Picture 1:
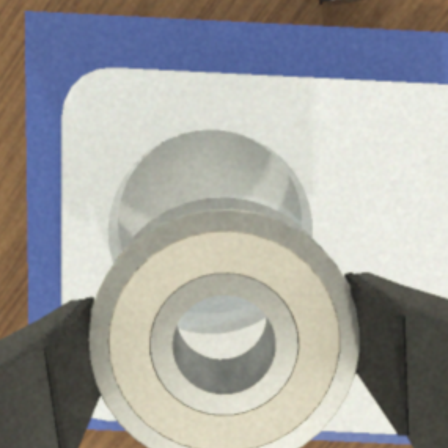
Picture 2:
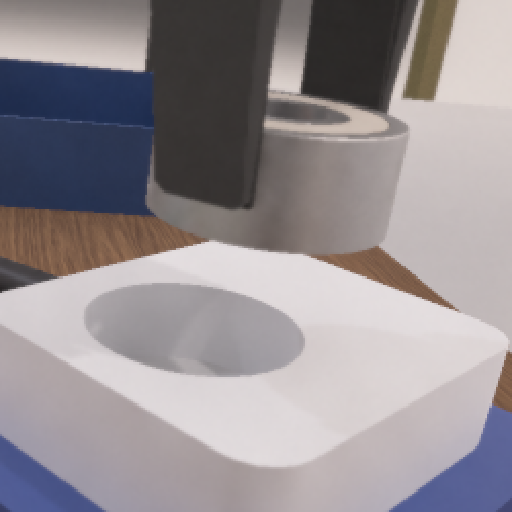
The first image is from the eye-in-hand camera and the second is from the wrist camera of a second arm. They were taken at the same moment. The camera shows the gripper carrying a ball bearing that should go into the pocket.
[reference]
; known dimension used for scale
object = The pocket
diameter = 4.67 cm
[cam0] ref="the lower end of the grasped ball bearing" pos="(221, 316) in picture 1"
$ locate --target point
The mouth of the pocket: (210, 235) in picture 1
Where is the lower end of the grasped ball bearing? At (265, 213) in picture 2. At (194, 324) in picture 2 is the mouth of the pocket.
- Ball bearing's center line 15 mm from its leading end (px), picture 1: (223, 338)
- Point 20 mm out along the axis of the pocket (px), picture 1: (211, 250)
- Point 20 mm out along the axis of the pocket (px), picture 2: (206, 234)
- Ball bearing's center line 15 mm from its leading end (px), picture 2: (277, 134)
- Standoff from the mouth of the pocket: 2.74 cm
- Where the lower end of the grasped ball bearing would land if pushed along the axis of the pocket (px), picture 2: (244, 341)
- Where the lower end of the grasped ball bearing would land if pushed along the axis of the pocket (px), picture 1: (218, 286)
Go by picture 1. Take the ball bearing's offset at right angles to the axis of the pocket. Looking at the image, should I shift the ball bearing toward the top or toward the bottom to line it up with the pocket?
Shift it toward the top of the image.
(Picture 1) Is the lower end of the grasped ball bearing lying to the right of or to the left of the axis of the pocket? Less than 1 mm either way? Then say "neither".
Right
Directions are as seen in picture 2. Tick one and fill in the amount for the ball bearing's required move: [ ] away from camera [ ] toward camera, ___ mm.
Away from camera, 5.0 mm
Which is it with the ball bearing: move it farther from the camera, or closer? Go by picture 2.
Move it farther from the camera, 5.0 mm.
